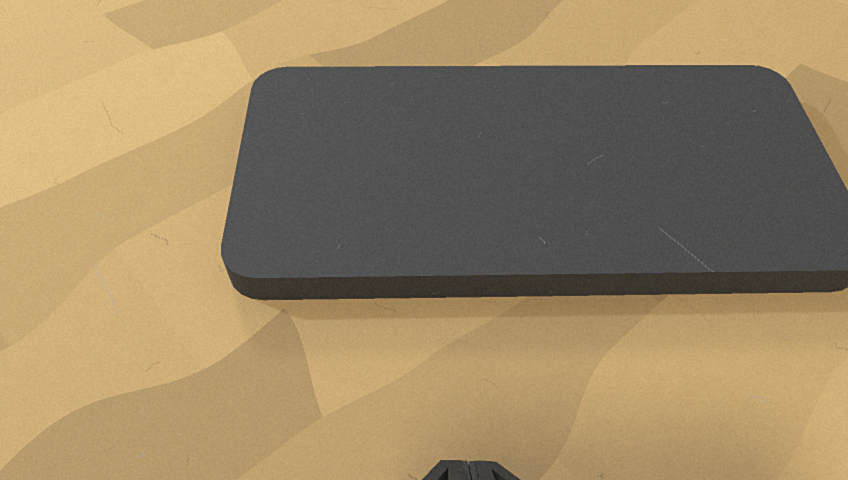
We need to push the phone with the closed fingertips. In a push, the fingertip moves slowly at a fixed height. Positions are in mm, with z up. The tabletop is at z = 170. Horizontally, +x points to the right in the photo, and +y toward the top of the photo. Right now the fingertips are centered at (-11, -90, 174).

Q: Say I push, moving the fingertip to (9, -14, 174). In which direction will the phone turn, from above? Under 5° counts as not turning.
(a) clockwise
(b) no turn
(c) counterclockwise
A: b
